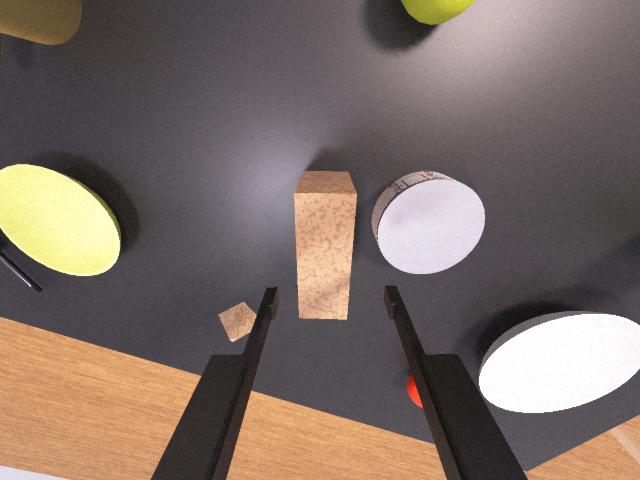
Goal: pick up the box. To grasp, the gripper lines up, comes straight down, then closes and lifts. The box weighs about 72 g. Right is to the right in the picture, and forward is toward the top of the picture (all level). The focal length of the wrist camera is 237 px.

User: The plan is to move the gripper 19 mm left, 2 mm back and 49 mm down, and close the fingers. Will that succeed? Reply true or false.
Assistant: false

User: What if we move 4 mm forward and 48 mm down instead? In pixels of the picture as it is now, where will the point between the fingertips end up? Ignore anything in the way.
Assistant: (330, 248)

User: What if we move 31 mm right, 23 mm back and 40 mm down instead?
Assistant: (369, 284)
